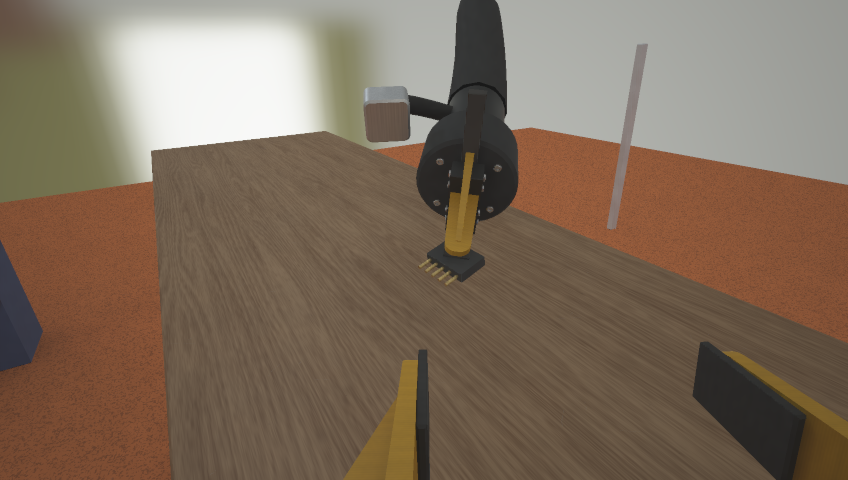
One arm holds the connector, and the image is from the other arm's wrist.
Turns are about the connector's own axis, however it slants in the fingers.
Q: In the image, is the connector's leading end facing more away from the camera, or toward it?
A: toward

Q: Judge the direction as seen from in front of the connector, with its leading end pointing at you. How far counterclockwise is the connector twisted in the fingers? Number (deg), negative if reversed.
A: 9.5

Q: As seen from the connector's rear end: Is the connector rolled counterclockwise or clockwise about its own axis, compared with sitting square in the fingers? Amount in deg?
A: 9.5 deg clockwise

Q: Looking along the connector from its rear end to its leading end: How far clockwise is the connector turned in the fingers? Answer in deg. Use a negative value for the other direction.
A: 9.5

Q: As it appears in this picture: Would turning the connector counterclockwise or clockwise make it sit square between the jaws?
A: clockwise
